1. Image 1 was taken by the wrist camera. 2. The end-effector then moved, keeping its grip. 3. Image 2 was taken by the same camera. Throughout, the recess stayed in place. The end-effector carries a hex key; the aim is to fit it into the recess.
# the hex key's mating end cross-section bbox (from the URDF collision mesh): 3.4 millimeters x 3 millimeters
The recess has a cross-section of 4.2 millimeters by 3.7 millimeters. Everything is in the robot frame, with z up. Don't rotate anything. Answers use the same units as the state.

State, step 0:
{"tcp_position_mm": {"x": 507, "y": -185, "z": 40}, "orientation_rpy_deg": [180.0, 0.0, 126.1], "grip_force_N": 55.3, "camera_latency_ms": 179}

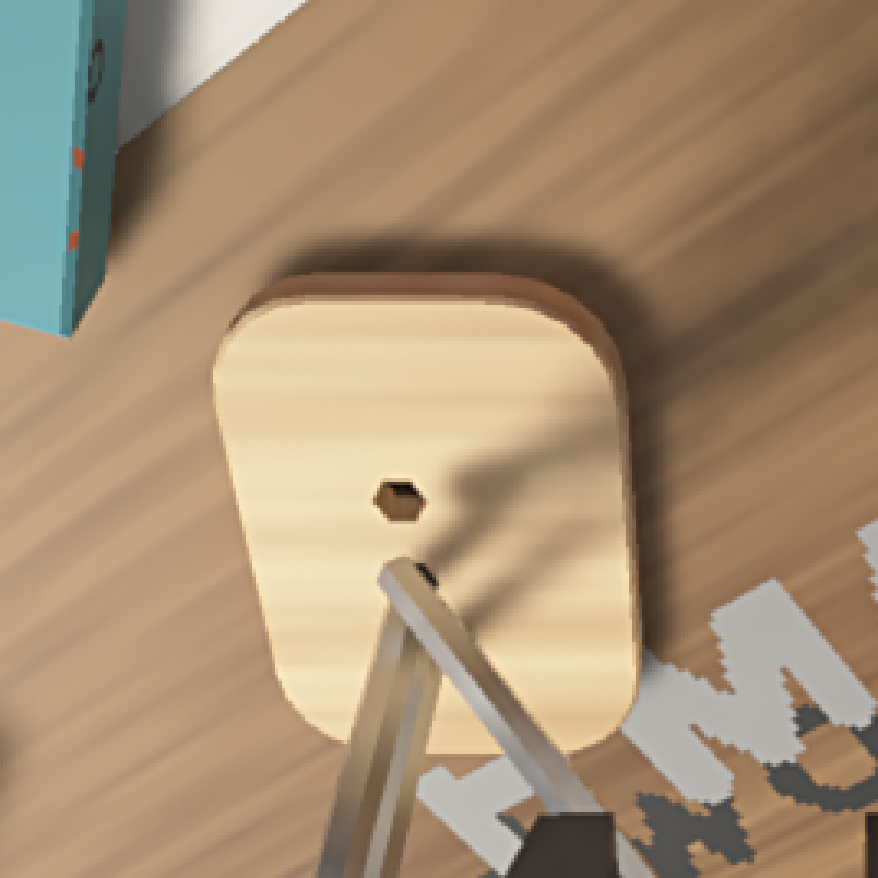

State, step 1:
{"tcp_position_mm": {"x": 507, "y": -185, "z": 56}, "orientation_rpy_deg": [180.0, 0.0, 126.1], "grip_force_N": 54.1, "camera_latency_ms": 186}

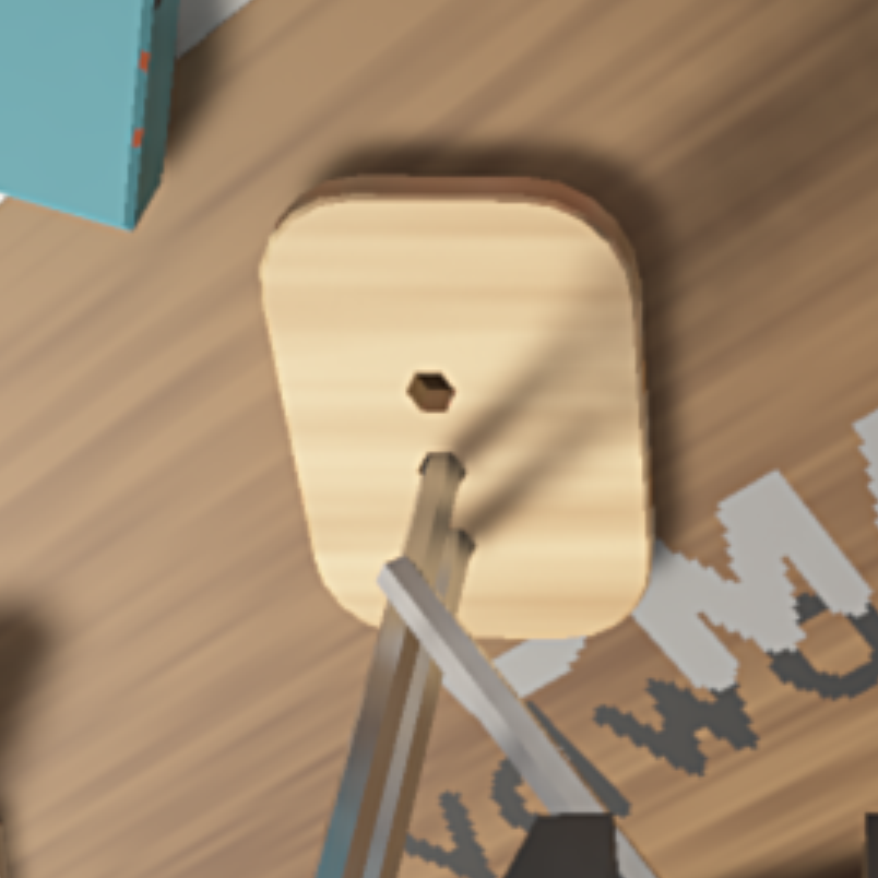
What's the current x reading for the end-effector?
507
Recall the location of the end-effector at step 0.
{"x": 507, "y": -185, "z": 40}
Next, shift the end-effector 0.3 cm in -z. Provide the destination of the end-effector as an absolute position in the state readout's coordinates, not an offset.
{"x": 507, "y": -185, "z": 53}
